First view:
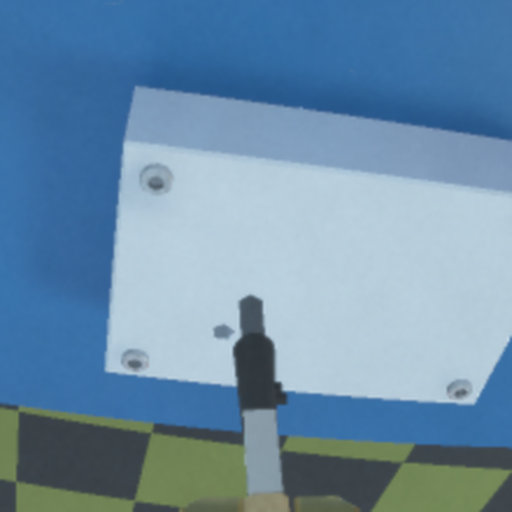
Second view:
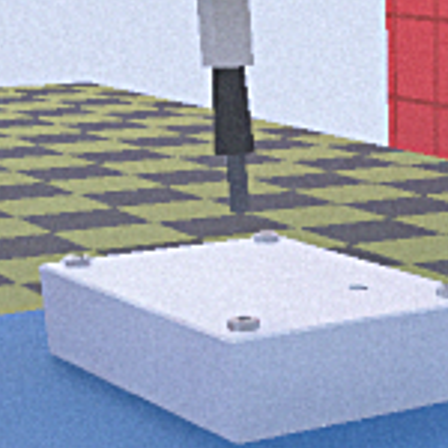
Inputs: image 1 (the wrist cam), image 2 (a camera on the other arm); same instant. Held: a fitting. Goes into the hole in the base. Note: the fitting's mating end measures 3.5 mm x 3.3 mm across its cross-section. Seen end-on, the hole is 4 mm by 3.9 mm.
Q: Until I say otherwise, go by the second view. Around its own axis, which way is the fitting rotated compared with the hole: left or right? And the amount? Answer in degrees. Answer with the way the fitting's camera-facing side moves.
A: Unclear from this view: probably between 18 degrees left and 16 degrees right. I'd look again from closer, or from another side.
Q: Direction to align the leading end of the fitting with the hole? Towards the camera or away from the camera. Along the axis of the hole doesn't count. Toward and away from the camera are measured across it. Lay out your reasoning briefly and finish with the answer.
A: The second view: tip at (239, 212), hole at (359, 287)
The first view: tip at (250, 302), hole at (222, 332)
Let g be the gap along the axis, d the offset away from the second view's camera, and s the offset to the right in the second view
s ≈ -20.1 mm
In the second view it looks 12.5 mm out along the axis: 0.98 g + 0.21 d + 0.01 s = 12.5
In the first view it looks 4.0 mm across the axis (right is positive): 0.78 d - 0.63 s = 4.0
Solving: g = 15.3 mm, d = -11.1 mm
Final answer: away
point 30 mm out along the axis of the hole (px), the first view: (220, 472)
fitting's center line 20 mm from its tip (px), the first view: (258, 410)
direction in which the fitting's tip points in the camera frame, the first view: [-0.05, -0.60, 0.80]
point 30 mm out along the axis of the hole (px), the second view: (354, 110)
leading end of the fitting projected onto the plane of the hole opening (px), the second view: (244, 303)
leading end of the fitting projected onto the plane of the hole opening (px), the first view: (249, 235)
